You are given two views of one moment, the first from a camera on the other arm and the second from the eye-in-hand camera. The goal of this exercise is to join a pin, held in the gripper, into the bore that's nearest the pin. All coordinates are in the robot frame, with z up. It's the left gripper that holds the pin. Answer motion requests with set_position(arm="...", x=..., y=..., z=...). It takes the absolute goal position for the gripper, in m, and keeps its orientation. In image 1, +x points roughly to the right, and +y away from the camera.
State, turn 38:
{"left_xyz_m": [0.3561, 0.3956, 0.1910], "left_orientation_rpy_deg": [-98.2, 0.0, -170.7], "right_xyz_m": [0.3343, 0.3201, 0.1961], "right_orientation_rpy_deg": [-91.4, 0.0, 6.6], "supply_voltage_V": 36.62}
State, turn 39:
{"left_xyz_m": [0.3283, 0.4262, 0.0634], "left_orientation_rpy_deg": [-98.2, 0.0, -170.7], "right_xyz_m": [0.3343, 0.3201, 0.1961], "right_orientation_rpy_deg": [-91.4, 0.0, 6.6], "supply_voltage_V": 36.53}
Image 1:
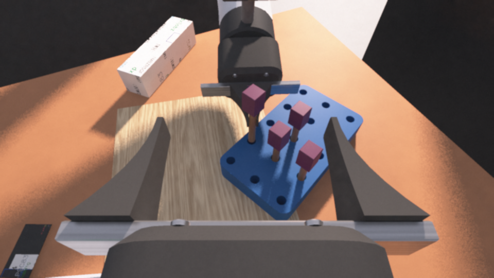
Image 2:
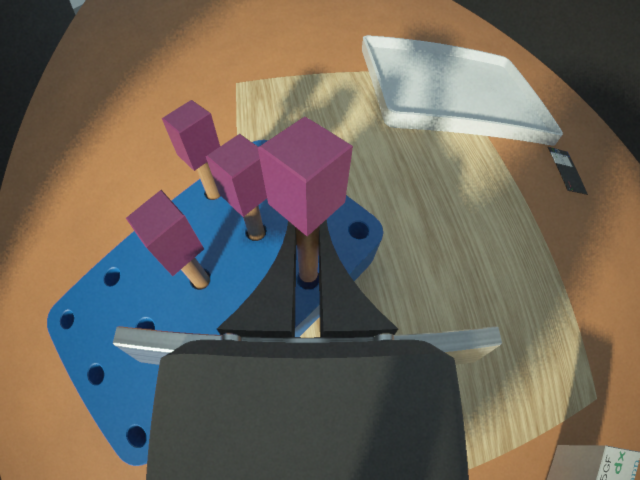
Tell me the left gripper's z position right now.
0.0634 m
